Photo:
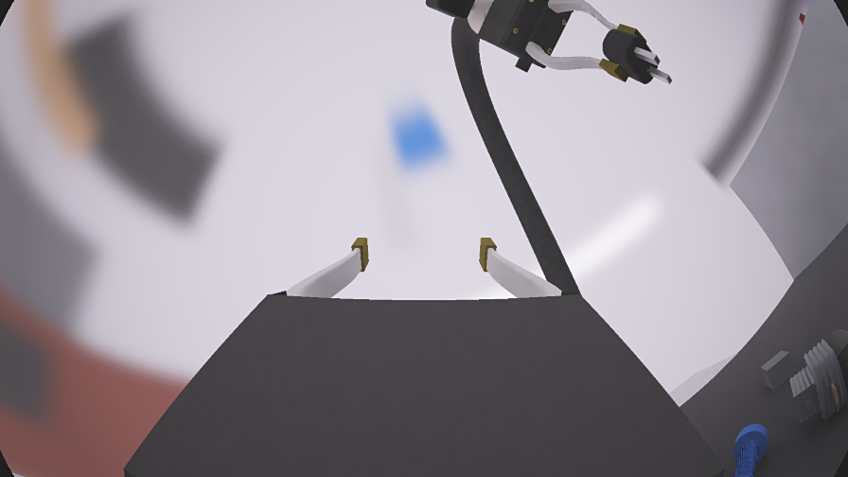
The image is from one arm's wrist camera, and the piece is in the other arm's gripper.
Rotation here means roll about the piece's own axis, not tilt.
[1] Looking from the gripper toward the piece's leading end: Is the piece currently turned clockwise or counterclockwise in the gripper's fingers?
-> Counterclockwise
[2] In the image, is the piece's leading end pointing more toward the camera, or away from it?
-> Toward
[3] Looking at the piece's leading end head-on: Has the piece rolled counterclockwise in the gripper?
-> No
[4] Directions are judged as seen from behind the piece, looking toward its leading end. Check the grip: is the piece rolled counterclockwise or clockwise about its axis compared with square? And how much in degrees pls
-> 3.9° counterclockwise
